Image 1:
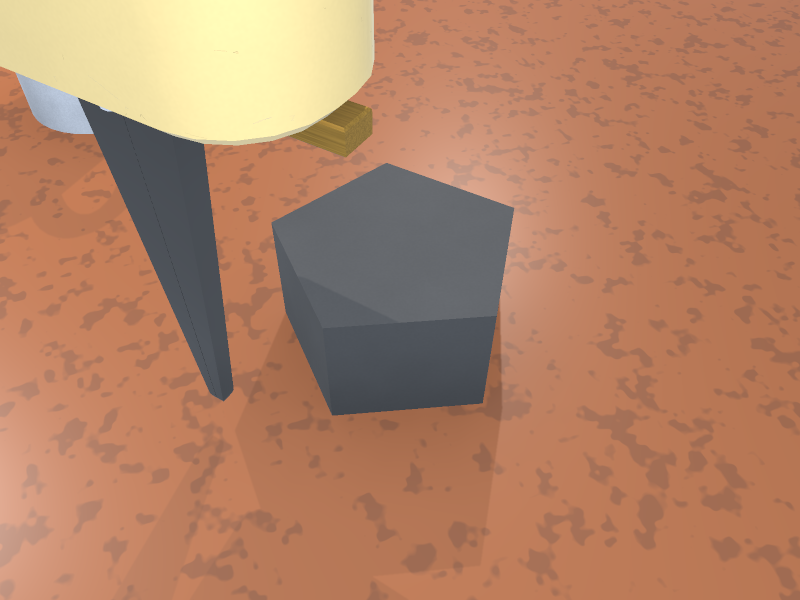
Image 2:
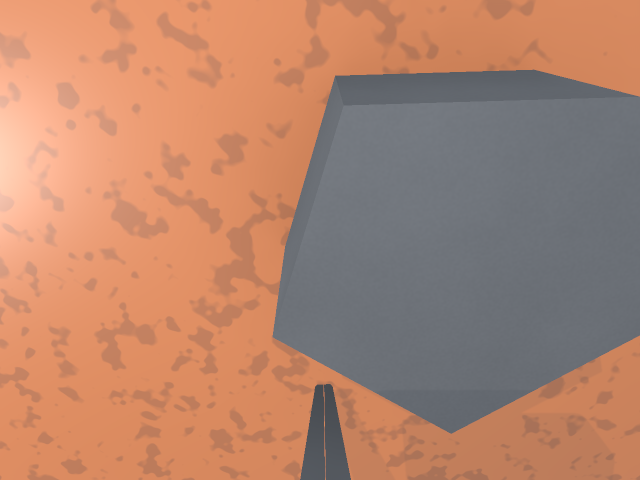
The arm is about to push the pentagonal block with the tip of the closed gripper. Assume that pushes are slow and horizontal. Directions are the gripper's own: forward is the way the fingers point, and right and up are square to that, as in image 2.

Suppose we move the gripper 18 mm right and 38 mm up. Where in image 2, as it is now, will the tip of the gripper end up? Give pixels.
(386, 284)

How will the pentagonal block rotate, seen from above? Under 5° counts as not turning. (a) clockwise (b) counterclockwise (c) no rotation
c
